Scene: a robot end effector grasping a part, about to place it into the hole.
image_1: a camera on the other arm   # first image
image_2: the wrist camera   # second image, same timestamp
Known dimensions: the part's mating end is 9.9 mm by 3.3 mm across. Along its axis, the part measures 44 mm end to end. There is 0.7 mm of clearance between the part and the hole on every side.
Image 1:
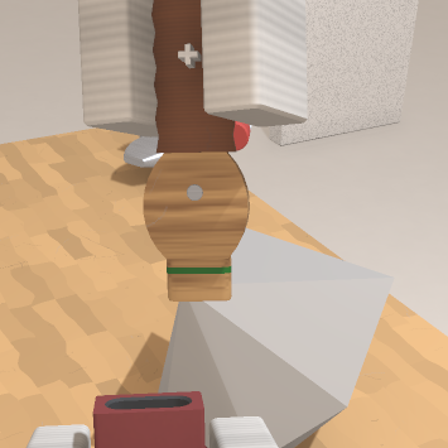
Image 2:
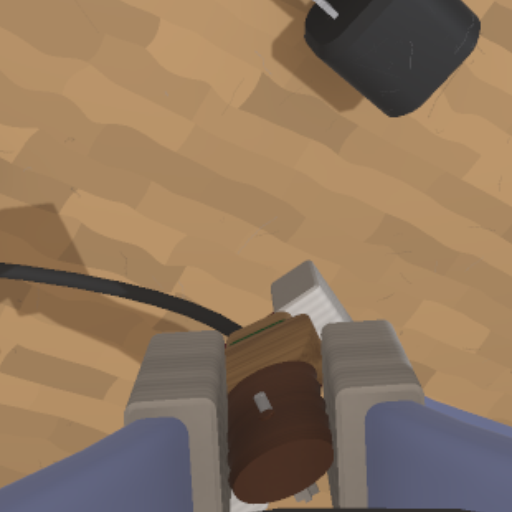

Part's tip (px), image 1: (199, 299)
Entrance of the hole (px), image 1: (148, 402)
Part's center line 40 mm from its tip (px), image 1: (193, 27)
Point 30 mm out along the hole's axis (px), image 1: (139, 184)
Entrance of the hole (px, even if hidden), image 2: (265, 415)
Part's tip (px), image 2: (260, 331)
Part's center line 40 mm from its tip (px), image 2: (281, 453)
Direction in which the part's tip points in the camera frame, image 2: [-0.16, -0.21, 0.96]
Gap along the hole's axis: 11.2 mm
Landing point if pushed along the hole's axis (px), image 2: (254, 305)
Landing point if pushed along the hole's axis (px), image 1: (201, 369)
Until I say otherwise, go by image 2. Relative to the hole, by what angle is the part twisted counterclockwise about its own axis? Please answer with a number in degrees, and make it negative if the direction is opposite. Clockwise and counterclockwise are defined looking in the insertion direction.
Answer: -9
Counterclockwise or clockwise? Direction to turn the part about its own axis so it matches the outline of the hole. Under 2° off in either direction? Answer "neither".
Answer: Counterclockwise
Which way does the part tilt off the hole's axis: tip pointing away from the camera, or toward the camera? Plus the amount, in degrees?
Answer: Away, 2°
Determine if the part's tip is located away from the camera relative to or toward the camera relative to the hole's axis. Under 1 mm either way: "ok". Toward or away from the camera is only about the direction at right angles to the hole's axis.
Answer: Toward
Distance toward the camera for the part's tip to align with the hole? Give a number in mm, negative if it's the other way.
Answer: -17.8
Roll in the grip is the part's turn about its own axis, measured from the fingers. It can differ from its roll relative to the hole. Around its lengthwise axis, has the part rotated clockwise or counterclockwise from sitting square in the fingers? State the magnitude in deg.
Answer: Counterclockwise, 22°
